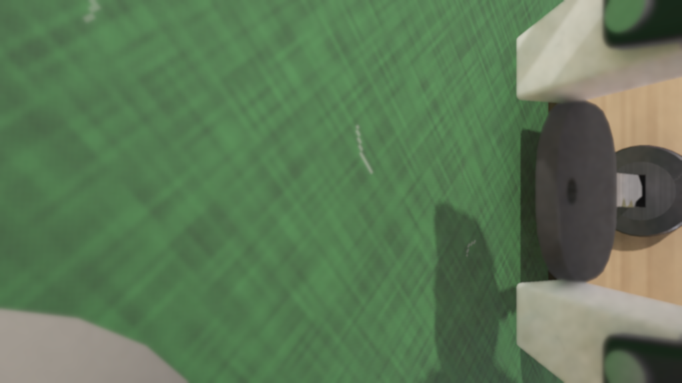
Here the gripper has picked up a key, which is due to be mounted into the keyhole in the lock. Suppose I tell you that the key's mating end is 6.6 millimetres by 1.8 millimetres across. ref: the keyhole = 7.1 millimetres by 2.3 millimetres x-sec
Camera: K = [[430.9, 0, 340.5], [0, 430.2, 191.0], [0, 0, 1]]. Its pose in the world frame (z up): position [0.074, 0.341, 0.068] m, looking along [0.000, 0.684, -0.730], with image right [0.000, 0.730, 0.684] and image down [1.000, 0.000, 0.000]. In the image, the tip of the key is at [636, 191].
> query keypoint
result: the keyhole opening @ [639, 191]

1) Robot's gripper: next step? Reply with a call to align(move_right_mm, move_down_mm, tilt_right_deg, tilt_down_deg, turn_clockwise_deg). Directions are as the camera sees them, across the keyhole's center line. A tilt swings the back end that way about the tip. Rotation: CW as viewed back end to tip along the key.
align(0.0, 0.0, 0, 0, 0)
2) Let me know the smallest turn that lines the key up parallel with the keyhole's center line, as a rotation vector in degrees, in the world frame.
[0, 0, 0]
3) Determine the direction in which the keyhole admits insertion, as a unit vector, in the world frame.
[0.00, 1.00, 0.00]
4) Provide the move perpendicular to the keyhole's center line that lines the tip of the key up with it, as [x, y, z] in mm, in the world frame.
[0.0, 0.0, 0.0]
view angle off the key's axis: 12 degrees
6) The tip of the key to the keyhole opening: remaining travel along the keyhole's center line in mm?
Hard to tell from nearly end-on: roughly 0 to 9 mm. A look from the side would help.
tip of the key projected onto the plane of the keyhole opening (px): [639, 191]
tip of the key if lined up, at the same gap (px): [636, 191]
